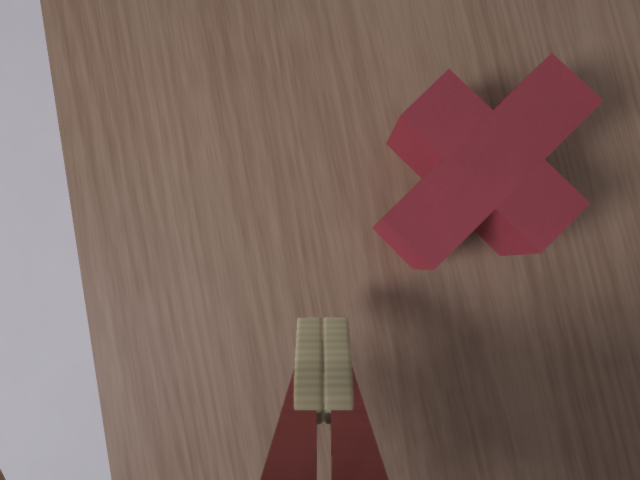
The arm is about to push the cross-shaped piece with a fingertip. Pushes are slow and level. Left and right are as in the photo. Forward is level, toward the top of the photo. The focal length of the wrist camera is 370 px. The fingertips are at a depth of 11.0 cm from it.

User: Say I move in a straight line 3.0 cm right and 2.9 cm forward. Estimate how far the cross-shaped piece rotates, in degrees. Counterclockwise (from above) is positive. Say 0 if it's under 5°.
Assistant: 0
